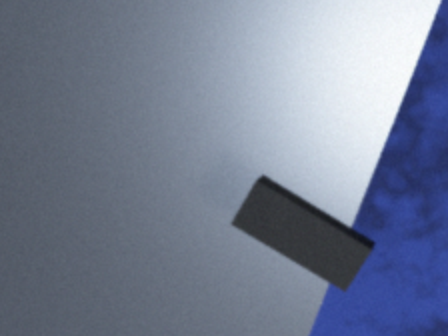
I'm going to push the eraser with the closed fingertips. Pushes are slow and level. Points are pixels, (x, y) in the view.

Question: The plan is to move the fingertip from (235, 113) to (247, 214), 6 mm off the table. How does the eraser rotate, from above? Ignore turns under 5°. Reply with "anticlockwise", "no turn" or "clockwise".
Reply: anticlockwise

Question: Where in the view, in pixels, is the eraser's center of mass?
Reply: (304, 233)
